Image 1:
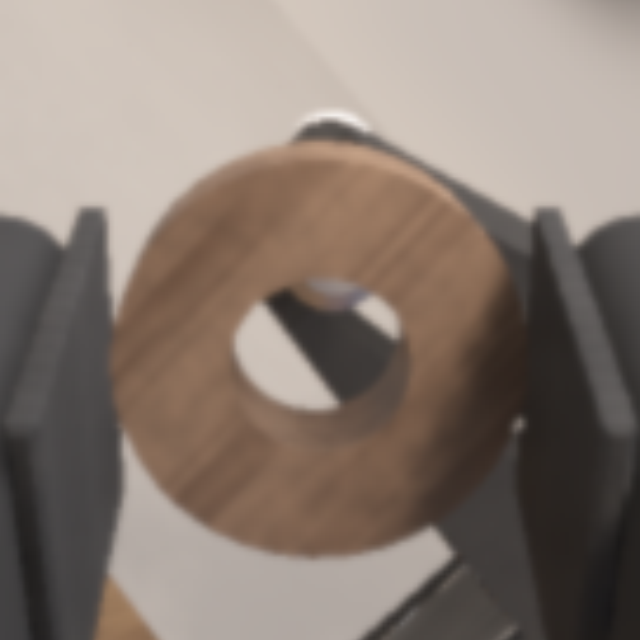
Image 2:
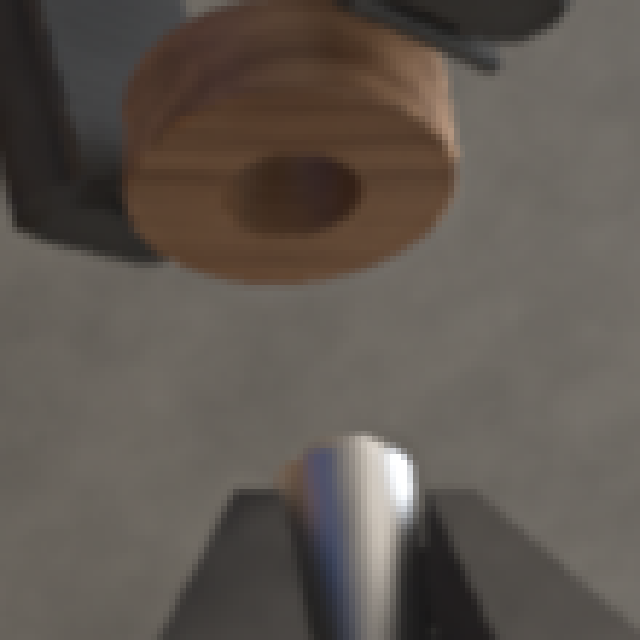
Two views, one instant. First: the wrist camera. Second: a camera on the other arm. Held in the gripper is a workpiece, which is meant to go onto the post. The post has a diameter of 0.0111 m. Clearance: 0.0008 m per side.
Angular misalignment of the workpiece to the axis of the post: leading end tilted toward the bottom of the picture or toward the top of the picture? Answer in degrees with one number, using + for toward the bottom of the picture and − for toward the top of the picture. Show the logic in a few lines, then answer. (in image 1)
Leading end at (315, 330)
10 mm back along its center line: (321, 366)
If it were straight, that would be at (315, 366)
The difference has a component of 0.1 px toward the bottom of the picture
At about 13.61 px/mm, that's 0.1 / 13.61 = 0.0 mm
Its rear end leans asin(0.0 / 10) = 0° that way
So: 0

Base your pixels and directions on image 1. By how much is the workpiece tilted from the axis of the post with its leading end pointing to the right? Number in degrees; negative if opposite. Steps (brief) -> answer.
Leading end at (315, 330)
10 mm back along its center line: (321, 366)
If it were straight, that would be at (315, 366)
The difference has a component of 5.7 px to the right
At about 14.3 px/mm, that's 5.7 / 14.3 = 0.4 mm
Its rear end leans asin(0.4 / 10) = 2° that way, so its leading end points to the left
So: -2
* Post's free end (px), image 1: (334, 258)
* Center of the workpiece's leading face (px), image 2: (291, 196)
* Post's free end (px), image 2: (339, 457)
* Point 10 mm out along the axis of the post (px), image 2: (326, 353)
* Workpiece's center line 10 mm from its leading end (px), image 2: (284, 105)
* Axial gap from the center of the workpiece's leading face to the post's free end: 27.3 mm
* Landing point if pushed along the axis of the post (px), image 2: (322, 464)
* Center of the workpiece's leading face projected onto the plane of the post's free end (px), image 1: (316, 258)
